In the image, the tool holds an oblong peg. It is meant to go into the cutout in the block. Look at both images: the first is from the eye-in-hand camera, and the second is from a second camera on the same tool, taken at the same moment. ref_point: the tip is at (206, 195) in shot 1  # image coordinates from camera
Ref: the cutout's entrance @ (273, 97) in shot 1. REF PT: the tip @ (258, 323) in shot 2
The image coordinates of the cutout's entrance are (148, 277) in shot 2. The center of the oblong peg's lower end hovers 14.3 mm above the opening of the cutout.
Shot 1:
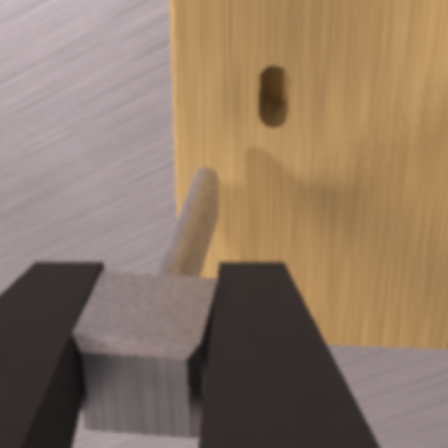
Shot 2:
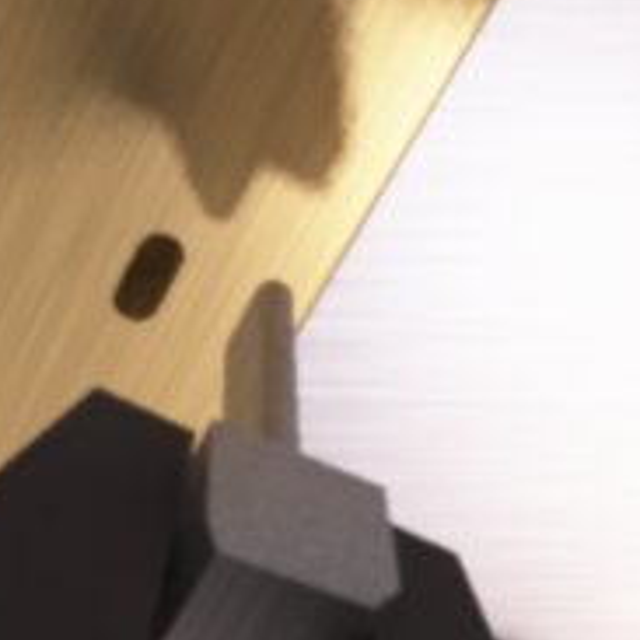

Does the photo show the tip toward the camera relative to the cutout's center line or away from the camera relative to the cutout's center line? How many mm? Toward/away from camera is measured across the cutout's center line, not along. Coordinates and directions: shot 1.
away, 8.4 mm

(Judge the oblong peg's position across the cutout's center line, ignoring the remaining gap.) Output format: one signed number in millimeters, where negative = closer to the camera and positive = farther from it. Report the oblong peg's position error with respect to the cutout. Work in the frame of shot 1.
8.4

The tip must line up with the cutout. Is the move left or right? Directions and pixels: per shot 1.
right

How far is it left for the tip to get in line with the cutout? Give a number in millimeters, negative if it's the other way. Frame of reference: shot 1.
-6.2

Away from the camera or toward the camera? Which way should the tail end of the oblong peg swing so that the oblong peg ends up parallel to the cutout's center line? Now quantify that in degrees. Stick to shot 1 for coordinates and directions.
toward, 1 degree

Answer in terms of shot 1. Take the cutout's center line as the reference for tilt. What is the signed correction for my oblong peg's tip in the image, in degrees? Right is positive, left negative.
-3°

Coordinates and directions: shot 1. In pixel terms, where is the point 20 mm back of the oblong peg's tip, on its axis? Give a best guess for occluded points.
(173, 291)

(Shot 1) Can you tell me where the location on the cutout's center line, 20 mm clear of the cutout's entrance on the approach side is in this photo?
(267, 163)

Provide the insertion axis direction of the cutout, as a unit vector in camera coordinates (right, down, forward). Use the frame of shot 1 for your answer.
[0.03, -0.47, 0.88]

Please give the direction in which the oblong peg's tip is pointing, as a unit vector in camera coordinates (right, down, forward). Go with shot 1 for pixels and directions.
[0.09, -0.48, 0.87]

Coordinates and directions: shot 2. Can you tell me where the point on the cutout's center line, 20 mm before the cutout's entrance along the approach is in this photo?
(110, 397)

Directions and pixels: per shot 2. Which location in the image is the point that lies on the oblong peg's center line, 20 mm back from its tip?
(258, 476)

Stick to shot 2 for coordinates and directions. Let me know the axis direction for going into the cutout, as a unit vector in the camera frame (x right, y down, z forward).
[-0.07, -0.47, 0.88]

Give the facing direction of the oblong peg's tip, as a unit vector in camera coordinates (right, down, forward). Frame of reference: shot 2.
[-0.13, -0.49, 0.86]

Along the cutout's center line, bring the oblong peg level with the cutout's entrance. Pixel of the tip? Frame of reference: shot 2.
(269, 245)

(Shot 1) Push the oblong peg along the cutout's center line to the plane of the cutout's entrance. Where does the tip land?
(218, 146)
